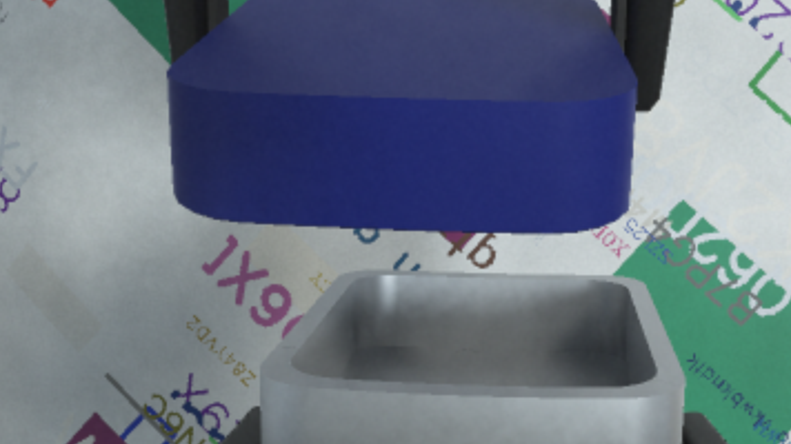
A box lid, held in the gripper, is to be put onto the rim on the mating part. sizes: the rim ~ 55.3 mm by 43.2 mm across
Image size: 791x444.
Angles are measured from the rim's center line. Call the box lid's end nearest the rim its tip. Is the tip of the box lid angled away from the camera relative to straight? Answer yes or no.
yes
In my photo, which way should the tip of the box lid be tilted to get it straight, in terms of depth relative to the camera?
Toward the camera
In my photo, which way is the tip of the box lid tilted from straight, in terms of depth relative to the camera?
Away from the camera
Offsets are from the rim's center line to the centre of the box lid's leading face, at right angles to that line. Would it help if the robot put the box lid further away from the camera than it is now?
No
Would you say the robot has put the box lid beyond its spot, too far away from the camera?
Yes
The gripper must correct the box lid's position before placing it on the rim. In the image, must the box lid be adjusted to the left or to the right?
To the right
